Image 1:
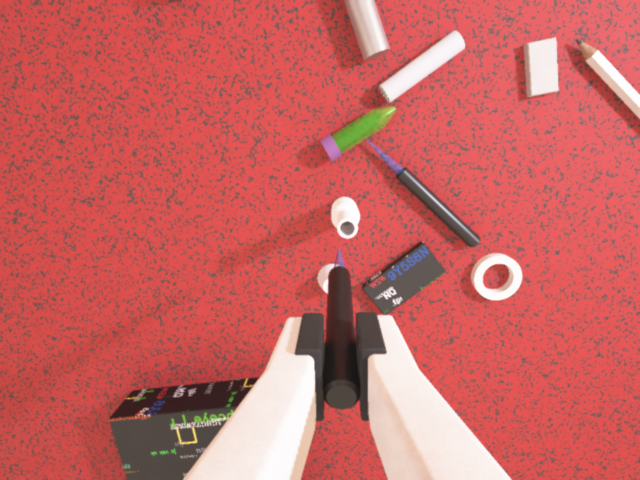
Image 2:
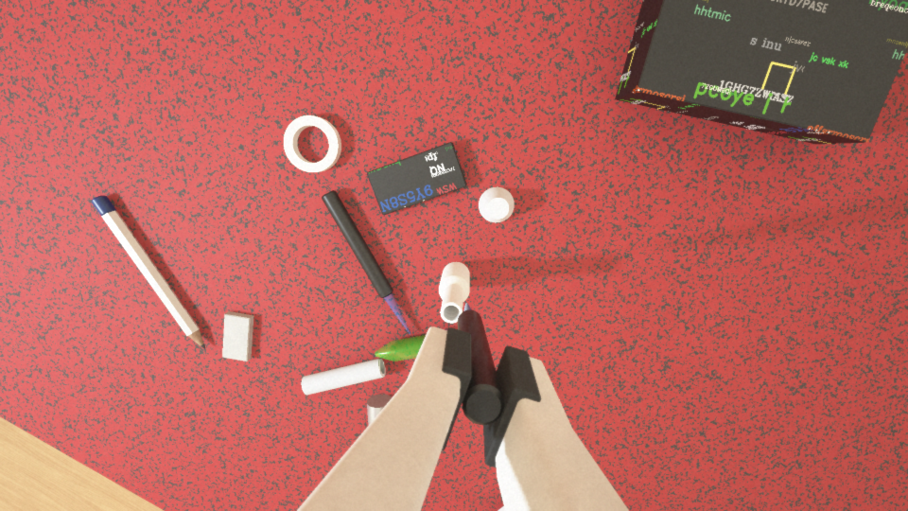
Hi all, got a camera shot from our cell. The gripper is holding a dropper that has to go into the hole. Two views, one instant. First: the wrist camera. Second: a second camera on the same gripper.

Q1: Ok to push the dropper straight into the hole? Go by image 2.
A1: No. Swing the dropper's rear end 2° left and 7° away from the camera, pivoting on its tip. Shift the dropper 7.2 mm left and 8.2 mm away from the camera. Then push it straight in.
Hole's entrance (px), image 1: [347, 228]
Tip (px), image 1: [338, 250]
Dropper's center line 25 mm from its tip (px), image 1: [339, 269]
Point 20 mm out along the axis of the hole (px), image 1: [348, 236]
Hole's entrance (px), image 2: [451, 313]
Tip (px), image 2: [466, 304]
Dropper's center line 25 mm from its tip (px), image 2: [469, 317]
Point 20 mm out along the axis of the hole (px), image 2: [449, 328]
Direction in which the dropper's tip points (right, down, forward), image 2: [-0.01, -0.11, 0.99]
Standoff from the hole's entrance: 8.3 mm
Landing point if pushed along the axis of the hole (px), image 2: [467, 298]
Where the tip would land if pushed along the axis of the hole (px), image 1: [338, 246]

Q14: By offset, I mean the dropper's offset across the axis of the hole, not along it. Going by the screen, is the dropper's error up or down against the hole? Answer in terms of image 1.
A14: The error is down on the screen.

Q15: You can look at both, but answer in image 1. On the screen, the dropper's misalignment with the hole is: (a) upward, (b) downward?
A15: (b) downward
